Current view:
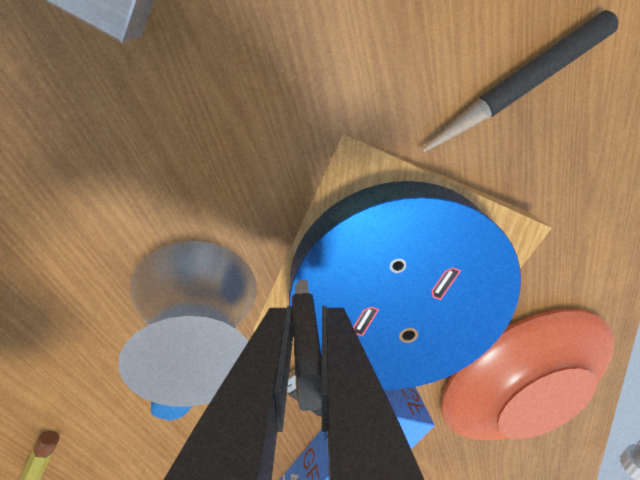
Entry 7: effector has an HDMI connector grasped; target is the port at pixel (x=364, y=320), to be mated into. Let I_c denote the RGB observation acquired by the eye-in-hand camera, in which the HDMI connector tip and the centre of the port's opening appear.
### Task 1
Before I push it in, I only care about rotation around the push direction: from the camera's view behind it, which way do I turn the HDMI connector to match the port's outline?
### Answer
Clockwise
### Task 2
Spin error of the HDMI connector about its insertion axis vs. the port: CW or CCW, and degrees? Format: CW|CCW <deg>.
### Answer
CCW 24
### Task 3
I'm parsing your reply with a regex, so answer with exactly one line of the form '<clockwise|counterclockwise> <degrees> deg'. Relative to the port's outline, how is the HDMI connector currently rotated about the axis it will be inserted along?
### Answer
counterclockwise 24 deg
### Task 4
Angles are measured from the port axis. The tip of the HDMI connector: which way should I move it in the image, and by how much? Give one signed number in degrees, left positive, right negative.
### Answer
-2°
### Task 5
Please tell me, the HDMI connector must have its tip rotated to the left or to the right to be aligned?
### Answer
To the right.
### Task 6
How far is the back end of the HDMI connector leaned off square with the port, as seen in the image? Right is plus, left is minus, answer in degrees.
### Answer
2°
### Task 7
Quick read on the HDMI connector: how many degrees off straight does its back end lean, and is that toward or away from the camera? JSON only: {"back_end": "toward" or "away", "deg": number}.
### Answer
{"back_end": "away", "deg": 2}
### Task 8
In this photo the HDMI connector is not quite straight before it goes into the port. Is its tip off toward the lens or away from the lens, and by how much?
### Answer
Toward the lens, 2°
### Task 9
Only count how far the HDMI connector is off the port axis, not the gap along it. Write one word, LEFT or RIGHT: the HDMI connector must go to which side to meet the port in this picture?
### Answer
RIGHT
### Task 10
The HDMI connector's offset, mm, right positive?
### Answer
-23.0 mm
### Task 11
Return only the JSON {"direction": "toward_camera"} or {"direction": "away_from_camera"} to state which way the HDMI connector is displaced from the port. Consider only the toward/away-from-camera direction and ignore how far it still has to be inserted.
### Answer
{"direction": "toward_camera"}
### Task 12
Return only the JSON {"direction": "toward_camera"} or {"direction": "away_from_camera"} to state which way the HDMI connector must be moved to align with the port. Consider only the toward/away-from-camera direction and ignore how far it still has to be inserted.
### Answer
{"direction": "away_from_camera"}
